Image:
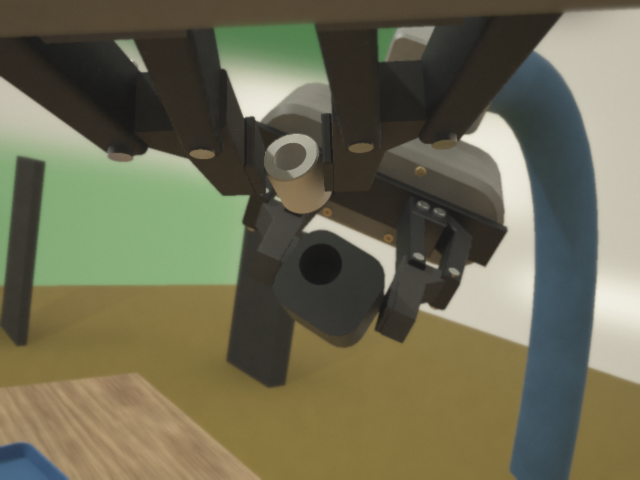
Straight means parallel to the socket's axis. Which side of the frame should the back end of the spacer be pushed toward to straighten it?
Right
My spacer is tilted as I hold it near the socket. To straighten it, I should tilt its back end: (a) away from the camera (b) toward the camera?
b
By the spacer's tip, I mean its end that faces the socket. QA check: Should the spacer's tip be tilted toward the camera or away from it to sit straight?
The tip should be tilted 13° away from the camera.
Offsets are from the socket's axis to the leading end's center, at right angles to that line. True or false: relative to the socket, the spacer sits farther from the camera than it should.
True
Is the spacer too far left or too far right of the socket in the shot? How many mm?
Right, 2.9 mm
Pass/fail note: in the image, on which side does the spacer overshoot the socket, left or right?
Right
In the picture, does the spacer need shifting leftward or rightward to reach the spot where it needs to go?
It needs shifting leftward.
